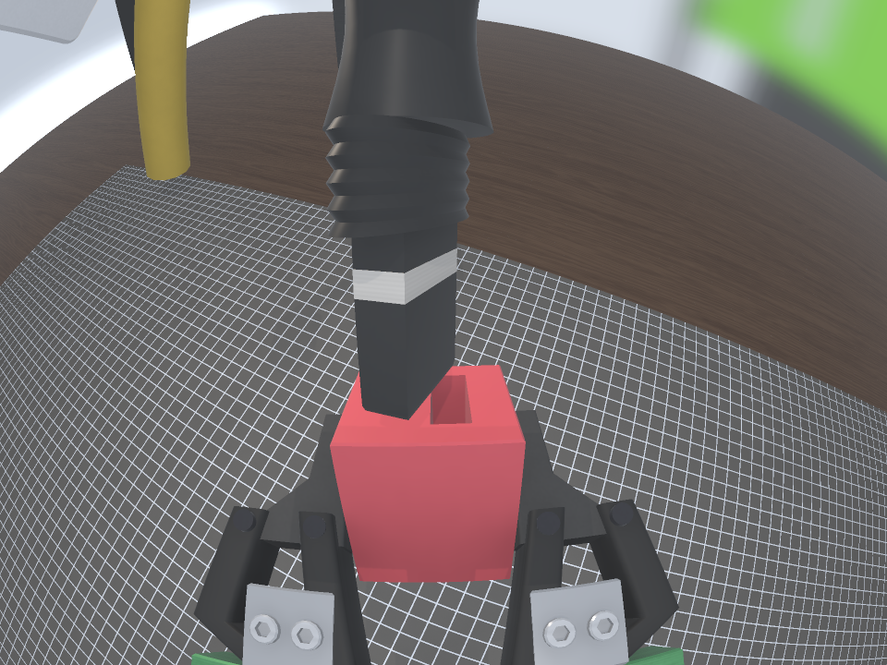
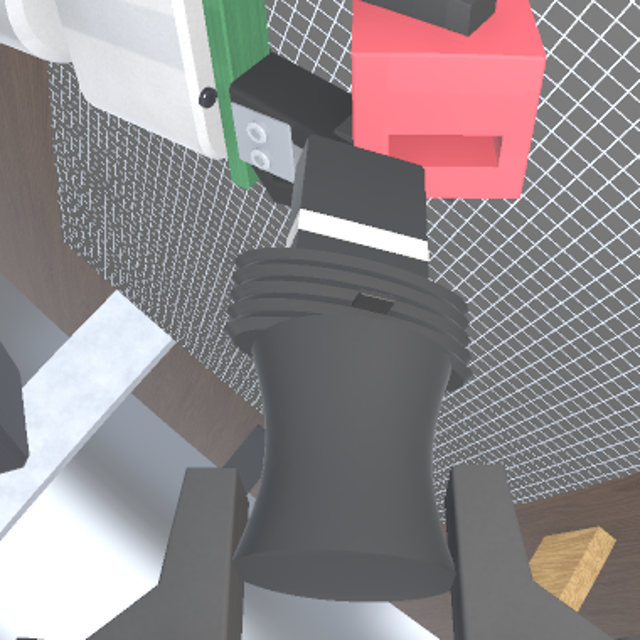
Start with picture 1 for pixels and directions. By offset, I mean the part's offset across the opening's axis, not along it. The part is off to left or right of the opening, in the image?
Left
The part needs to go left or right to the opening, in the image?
Right
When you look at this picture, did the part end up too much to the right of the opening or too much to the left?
left
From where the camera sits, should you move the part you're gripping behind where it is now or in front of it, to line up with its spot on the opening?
Behind
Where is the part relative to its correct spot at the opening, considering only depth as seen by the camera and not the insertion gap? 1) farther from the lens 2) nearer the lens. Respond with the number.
2
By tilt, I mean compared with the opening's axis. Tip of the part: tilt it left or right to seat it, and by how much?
Right by 1.7°
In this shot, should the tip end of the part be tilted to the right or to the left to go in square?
It should be tilted to the right.
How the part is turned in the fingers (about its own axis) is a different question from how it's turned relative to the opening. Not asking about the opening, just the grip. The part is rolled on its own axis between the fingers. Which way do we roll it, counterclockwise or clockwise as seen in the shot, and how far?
Counterclockwise, 20.6°
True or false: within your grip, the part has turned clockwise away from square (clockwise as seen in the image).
True
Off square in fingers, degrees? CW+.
+20.6°
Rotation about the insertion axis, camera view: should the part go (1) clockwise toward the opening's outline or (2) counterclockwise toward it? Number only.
2
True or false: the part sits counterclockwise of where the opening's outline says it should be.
False.
